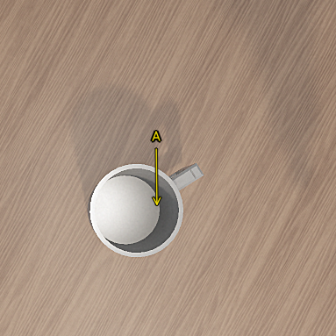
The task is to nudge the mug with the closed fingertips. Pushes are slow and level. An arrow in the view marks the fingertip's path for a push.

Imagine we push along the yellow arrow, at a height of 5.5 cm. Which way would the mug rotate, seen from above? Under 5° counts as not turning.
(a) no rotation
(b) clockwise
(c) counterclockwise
b

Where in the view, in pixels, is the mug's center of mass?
[135, 206]

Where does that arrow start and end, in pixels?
From [156, 148] to [156, 204]
